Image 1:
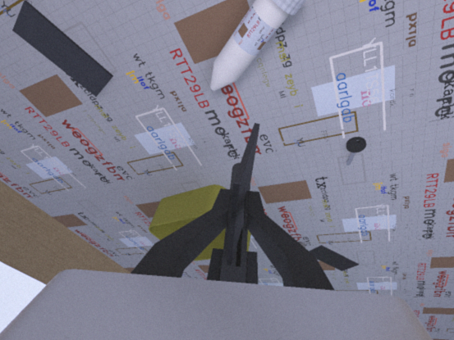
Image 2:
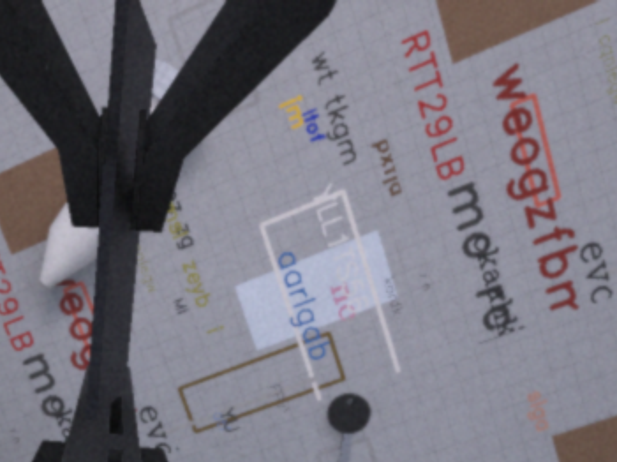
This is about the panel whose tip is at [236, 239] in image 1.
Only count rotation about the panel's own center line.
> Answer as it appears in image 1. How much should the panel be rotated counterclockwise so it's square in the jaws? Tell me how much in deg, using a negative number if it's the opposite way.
11
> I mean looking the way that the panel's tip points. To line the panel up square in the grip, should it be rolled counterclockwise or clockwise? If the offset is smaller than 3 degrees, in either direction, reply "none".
counterclockwise
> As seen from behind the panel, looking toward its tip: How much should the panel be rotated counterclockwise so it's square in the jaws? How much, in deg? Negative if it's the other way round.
11
